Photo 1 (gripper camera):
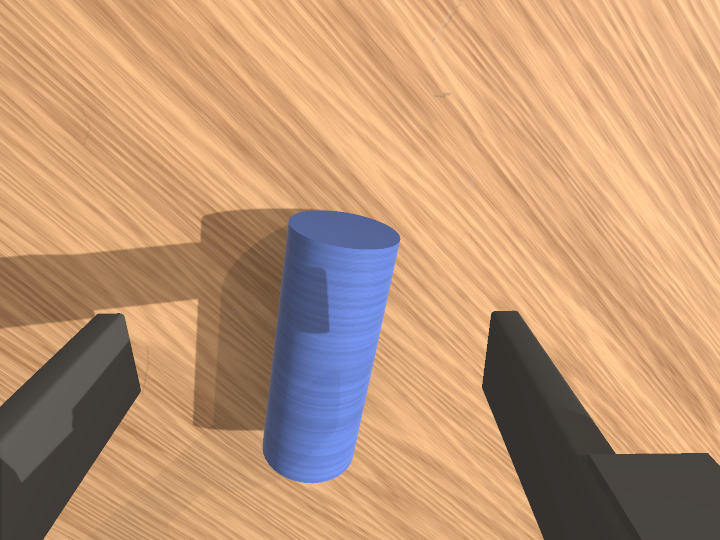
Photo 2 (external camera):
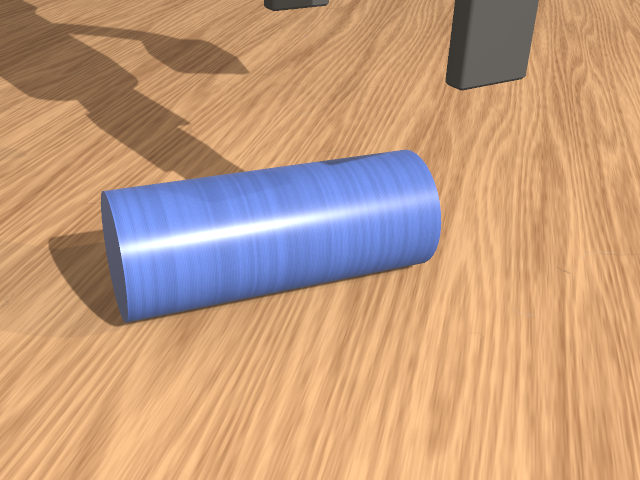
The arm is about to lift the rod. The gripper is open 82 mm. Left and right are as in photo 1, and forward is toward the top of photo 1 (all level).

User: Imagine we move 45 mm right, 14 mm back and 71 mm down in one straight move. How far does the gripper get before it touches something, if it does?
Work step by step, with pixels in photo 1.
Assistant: Path of the gripper's tip: (311, 351) to (445, 279)
Height above the table: 72 mm to 1 mm
After 54 mm, a finger hits the rod at (285, 327).
Answer: About 54 mm
